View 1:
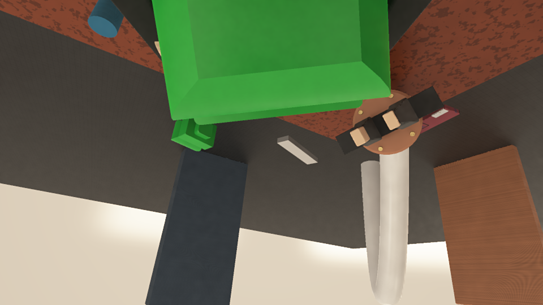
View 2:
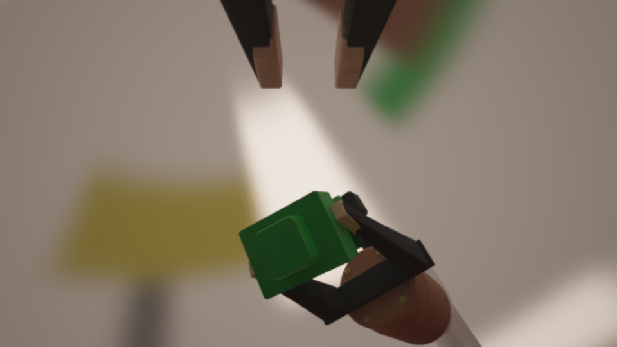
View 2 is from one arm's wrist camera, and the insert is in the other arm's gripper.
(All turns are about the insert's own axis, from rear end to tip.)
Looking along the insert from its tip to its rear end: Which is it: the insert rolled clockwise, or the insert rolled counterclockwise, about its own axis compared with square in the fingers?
Clockwise
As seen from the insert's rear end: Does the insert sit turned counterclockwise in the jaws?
Yes
